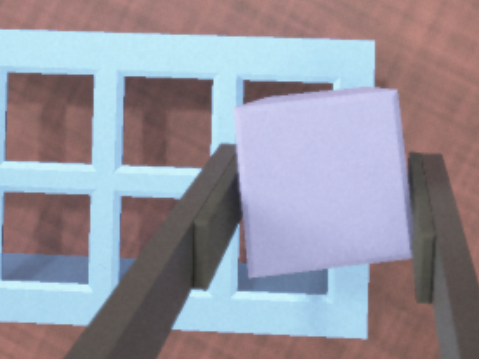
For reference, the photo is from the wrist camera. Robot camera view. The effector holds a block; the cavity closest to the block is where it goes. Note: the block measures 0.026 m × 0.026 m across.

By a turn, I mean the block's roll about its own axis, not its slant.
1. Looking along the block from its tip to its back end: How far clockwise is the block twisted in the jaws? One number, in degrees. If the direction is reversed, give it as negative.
9

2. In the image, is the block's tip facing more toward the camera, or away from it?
Away
